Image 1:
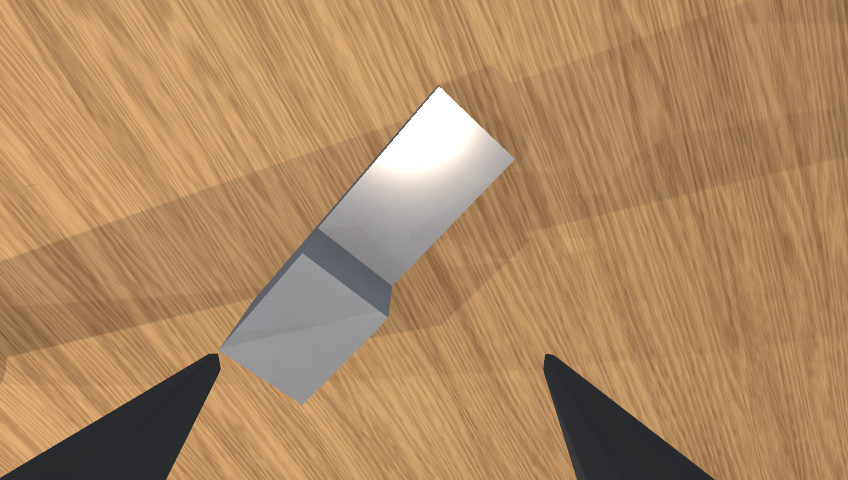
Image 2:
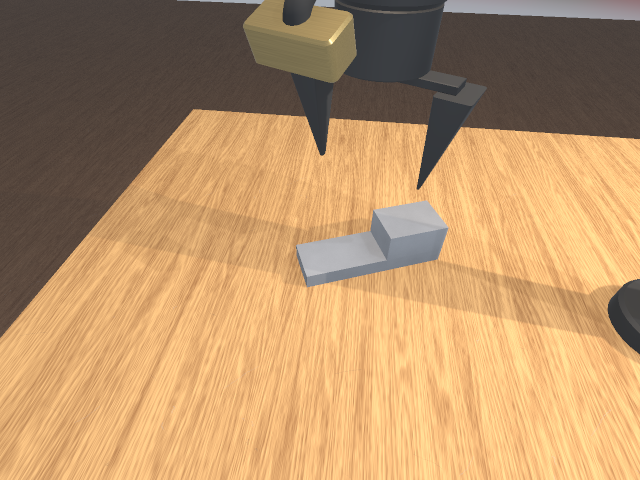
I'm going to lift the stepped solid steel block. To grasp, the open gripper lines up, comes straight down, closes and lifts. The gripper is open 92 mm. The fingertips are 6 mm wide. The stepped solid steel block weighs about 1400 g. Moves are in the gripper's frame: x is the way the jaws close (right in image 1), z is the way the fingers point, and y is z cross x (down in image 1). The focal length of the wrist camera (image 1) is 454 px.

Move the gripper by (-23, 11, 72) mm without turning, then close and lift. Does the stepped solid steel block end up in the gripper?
No.

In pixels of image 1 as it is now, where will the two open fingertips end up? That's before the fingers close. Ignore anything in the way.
(237, 283) and (447, 283)

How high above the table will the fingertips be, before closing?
30 mm

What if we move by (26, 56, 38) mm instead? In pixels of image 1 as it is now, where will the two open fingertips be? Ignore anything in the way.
(342, 420) and (568, 420)

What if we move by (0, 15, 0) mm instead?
(227, 403) and (538, 403)

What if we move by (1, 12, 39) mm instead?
(269, 323) and (515, 324)

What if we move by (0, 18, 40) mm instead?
(270, 336) and (512, 337)
